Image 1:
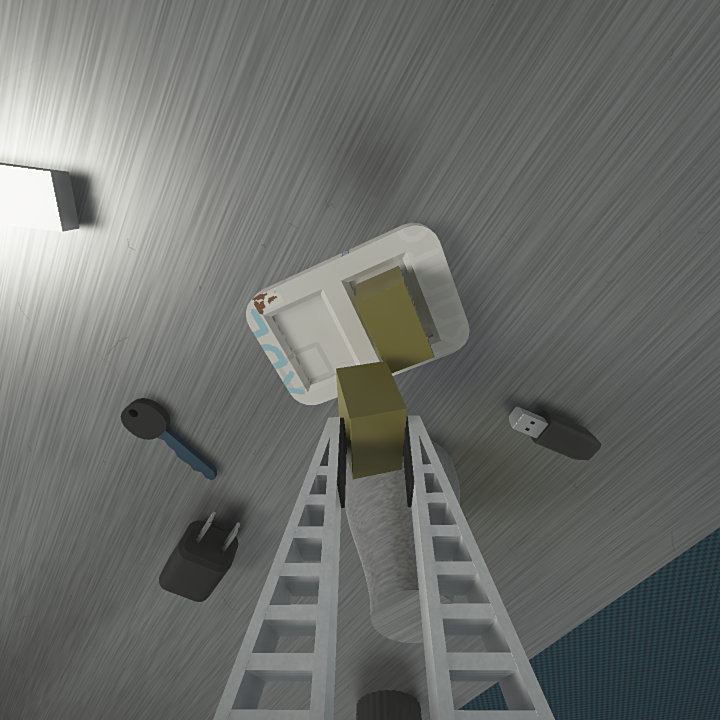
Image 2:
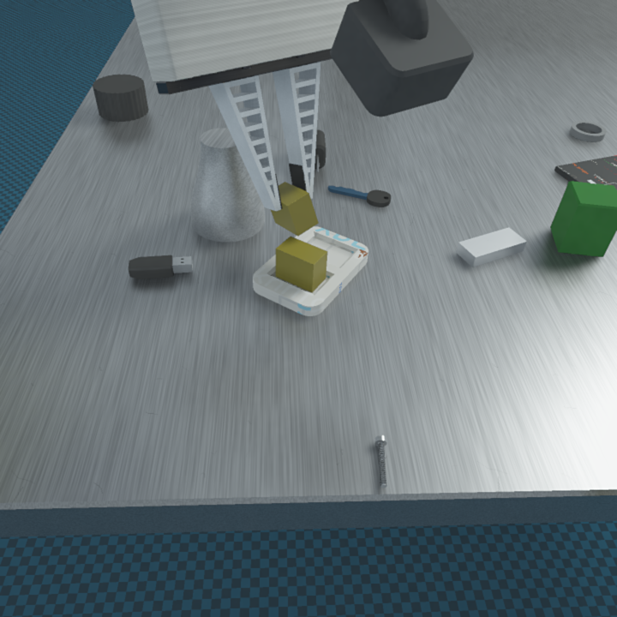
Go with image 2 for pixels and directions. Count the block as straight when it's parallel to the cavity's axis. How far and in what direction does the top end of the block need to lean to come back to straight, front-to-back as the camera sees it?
2° toward the camera
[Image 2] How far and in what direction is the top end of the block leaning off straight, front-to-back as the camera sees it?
2° away from the camera
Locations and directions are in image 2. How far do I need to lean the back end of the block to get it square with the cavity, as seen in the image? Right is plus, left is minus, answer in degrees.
18°
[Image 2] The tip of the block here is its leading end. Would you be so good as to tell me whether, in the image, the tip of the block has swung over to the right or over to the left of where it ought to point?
It has swung 18° over to the right.
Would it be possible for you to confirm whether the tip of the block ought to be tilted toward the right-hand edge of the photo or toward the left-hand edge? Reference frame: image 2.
It ought to be tilted toward the left-hand edge.
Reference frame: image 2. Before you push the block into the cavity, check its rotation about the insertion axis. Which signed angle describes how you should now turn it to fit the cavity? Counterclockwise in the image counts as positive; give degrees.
+22°
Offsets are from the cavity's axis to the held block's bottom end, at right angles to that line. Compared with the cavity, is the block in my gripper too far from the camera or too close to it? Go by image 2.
It's too close to the camera.
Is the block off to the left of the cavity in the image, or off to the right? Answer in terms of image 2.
It's off to the left.
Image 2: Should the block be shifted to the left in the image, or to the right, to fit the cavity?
It should be shifted to the right.
